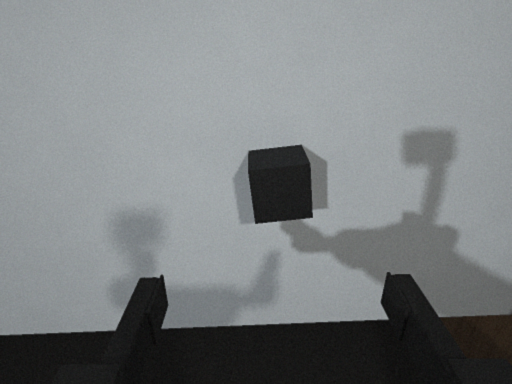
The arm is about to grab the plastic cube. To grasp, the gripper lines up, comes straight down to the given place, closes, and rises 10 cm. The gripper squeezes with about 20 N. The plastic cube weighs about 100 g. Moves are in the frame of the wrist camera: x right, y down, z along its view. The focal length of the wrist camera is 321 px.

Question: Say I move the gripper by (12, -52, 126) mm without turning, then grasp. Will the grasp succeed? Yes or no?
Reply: Yes

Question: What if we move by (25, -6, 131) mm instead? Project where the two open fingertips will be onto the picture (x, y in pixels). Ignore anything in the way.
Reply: (235, 237) and (352, 236)

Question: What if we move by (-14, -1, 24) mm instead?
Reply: (153, 275) and (341, 272)

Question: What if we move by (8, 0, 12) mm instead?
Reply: (189, 282) and (389, 280)

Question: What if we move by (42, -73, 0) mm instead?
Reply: (255, 134) and (471, 132)
